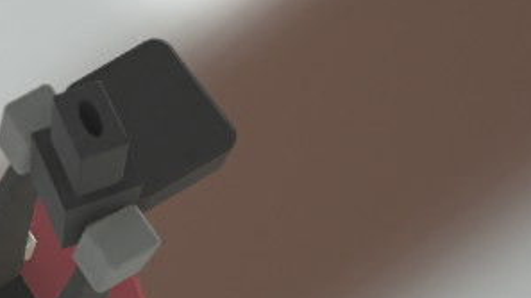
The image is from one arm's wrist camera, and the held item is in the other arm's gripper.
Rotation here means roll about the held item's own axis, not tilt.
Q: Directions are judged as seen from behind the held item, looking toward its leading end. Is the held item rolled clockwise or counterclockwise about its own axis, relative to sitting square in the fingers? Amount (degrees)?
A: 11 degrees counterclockwise
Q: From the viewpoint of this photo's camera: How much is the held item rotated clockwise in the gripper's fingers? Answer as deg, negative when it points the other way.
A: +11
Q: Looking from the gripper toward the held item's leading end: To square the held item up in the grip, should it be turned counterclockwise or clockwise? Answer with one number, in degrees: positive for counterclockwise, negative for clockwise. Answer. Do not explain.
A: -11
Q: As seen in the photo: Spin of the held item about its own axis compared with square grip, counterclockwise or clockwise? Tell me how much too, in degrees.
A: 11 degrees clockwise
